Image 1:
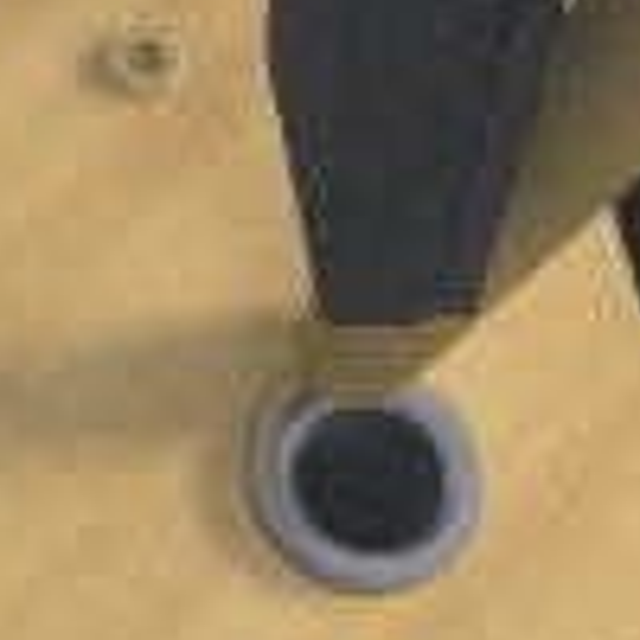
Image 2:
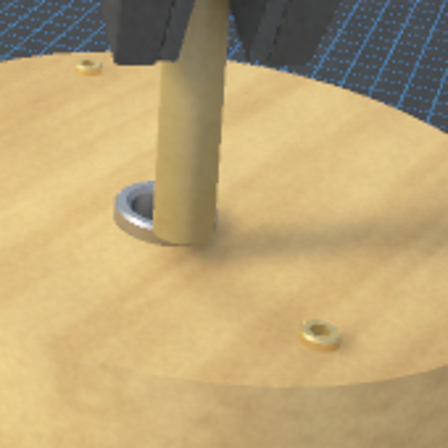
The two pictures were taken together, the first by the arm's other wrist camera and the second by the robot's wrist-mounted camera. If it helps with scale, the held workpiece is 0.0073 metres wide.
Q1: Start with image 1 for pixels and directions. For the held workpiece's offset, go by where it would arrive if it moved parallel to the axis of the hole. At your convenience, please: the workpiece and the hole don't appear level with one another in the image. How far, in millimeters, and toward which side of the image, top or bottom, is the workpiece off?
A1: Toward the top, 7.4 mm

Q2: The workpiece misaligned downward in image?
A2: No

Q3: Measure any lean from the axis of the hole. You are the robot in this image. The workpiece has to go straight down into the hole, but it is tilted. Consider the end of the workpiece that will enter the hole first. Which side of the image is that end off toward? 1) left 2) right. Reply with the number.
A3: 1

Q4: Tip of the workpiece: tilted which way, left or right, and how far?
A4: 2° to the left

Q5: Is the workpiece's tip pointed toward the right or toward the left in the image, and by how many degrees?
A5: Toward the left, 2°

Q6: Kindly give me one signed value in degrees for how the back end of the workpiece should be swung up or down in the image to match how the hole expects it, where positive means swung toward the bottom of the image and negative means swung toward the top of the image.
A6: -4°

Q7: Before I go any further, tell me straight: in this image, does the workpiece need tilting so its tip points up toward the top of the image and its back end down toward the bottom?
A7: No

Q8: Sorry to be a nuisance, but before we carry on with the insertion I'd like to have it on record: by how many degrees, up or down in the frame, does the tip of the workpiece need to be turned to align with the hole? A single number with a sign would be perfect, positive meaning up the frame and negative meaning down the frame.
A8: -4°
